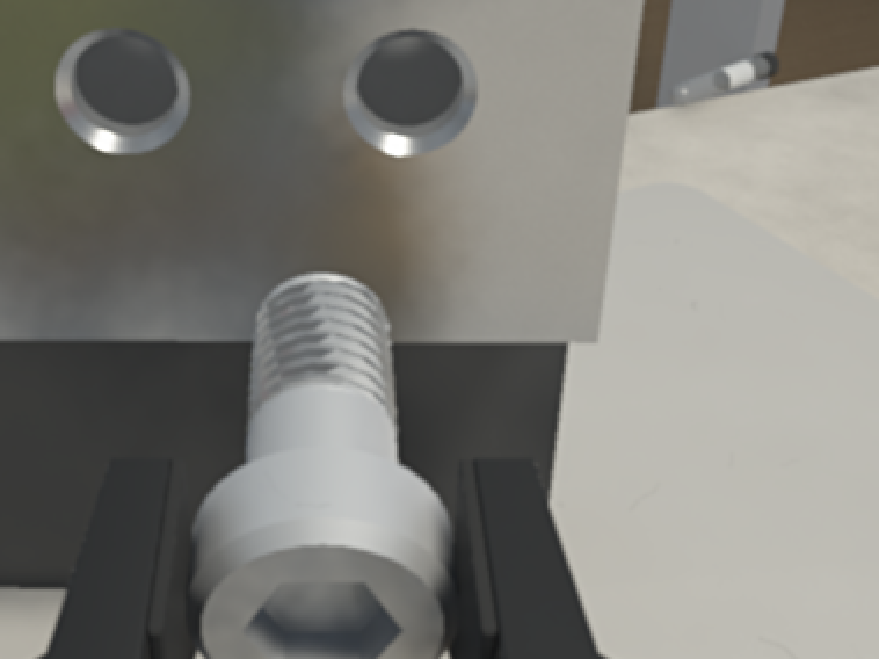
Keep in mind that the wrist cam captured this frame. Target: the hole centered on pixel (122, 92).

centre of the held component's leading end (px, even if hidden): [321, 326]
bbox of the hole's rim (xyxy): [68, 41, 176, 141]
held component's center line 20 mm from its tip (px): [321, 438]
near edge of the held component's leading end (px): [334, 276]
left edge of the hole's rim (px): [68, 81]
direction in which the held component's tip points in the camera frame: [0.00, -0.58, 0.81]
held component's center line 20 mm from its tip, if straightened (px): [319, 429]
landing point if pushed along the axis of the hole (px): [325, 105]

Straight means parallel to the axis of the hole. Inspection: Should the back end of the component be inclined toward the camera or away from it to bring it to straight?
The back end should be inclined 3° toward the camera.

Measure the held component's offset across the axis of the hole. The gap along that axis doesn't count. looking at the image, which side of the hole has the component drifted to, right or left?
right

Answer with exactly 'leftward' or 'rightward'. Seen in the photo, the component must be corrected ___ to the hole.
leftward
